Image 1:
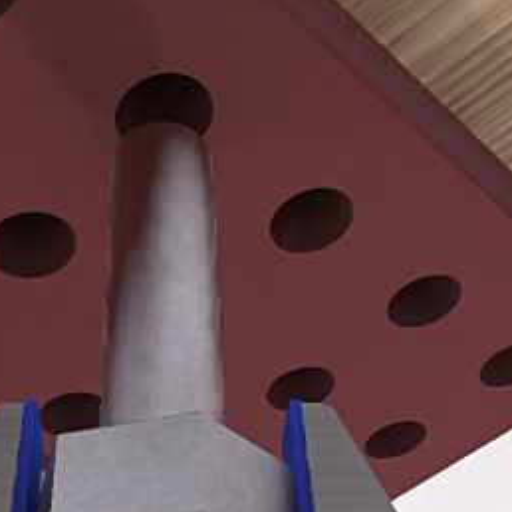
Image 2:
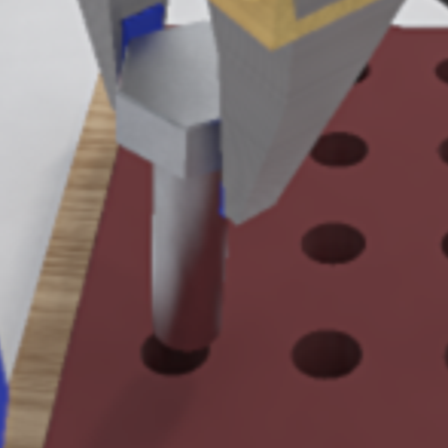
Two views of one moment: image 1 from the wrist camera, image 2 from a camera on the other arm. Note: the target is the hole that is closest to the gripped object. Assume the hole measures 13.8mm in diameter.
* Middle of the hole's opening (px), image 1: (164, 116)
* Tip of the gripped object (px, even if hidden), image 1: (162, 154)
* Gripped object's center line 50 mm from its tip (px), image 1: (162, 457)
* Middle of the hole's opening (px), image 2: (175, 350)
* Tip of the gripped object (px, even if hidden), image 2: (186, 328)
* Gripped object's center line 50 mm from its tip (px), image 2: (194, 138)
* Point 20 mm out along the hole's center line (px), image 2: (166, 272)
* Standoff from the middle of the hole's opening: 5.0 mm
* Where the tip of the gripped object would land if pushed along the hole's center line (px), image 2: (188, 347)
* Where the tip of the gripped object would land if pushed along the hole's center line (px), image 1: (156, 132)

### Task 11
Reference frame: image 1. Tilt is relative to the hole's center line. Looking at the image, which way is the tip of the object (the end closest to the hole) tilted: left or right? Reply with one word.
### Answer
right

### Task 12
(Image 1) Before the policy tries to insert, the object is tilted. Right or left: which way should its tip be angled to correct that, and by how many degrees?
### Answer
Left, 10 degrees

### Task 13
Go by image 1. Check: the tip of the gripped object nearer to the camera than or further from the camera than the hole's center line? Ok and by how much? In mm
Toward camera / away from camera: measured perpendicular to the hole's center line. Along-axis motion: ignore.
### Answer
Further, 2.2 mm

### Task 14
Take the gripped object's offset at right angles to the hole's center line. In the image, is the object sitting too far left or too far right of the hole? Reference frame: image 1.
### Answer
Left

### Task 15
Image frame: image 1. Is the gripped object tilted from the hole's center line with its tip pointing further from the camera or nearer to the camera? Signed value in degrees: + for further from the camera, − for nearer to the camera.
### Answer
3

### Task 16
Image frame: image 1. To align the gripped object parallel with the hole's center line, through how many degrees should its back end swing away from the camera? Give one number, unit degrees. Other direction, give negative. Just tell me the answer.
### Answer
3

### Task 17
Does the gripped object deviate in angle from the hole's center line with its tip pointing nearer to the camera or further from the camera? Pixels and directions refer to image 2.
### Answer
Further

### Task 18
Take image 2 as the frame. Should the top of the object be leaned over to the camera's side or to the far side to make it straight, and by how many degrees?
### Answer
To the far side, 9 degrees.
